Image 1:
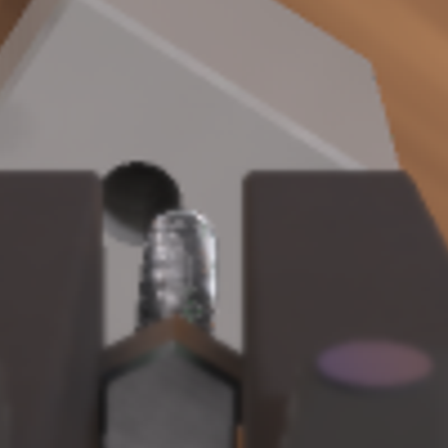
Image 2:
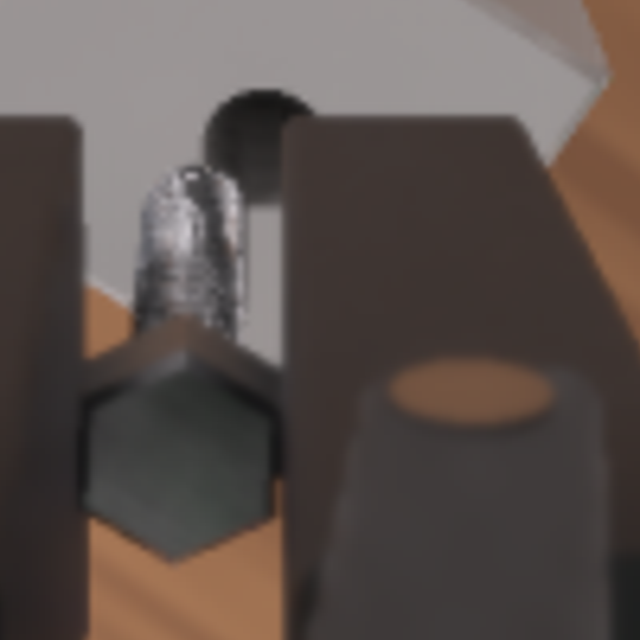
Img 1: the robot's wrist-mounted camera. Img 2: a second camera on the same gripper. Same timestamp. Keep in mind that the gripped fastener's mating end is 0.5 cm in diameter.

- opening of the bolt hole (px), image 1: (138, 204)
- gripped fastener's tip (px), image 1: (181, 242)
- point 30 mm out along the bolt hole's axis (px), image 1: (117, 360)
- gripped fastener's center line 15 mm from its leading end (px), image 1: (176, 321)
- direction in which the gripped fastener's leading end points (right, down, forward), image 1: [0.00, -0.24, 0.97]
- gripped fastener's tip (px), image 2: (195, 211)
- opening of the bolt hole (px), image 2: (264, 149)
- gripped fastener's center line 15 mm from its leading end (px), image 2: (187, 324)
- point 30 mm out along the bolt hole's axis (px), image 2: (264, 369)
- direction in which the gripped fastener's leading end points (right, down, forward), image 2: [0.00, -0.24, 0.97]
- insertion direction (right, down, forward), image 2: [0.00, -0.24, 0.97]
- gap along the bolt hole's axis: 9.2 mm
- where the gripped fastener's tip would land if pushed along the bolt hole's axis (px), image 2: (198, 153)
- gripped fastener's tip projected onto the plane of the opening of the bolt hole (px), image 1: (183, 201)
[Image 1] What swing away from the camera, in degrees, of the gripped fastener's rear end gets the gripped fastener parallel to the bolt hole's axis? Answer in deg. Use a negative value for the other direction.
0
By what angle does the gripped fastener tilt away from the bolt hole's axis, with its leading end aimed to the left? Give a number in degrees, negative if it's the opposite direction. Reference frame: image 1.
0
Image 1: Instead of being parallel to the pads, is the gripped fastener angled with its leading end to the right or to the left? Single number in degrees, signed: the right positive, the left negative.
0
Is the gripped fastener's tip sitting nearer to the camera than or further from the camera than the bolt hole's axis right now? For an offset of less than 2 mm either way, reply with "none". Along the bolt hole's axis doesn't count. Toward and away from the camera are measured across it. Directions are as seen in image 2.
none
